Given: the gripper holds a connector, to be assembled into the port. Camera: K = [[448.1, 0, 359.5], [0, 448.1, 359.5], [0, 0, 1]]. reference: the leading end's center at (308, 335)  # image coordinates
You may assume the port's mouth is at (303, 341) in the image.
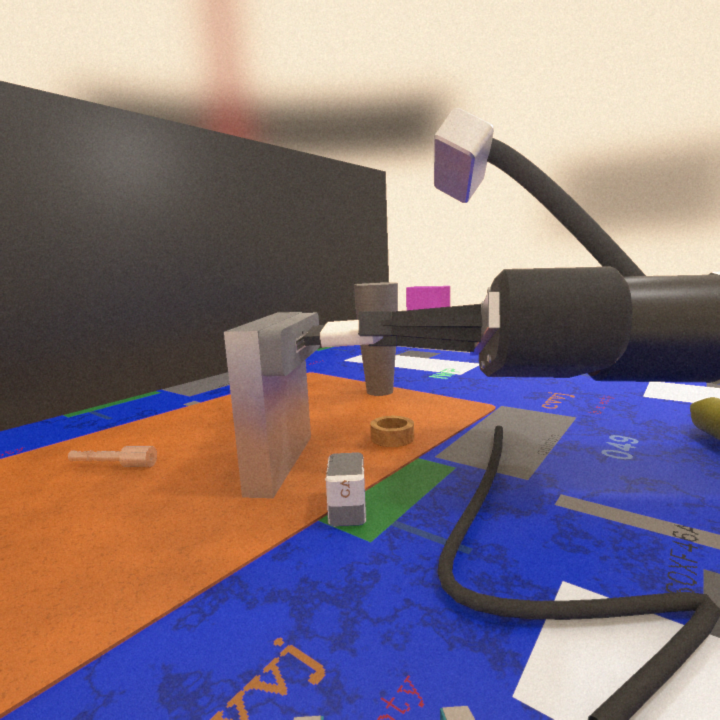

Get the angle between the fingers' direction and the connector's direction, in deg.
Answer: 5°
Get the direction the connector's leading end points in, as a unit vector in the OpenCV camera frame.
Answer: [-0.99, 0.06, 0.10]
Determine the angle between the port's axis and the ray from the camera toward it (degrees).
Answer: 75°
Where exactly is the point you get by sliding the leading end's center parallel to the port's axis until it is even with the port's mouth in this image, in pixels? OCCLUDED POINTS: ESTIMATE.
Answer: (304, 335)
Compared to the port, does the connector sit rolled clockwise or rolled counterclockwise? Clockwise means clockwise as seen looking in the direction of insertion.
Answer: counterclockwise
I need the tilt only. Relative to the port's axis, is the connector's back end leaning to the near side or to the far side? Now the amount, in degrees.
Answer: far side, 3°
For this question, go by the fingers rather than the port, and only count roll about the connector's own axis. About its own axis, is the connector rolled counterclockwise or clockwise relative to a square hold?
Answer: counterclockwise
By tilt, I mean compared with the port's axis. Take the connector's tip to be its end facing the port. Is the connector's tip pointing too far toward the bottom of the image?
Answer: Yes
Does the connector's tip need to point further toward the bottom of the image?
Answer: No
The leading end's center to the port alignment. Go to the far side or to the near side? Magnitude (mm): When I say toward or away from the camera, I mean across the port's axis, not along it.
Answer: Unclear from this view: probably between 10.0 mm to the near side and 1.0 mm to the far side. I'd look again from closer, or from another side.
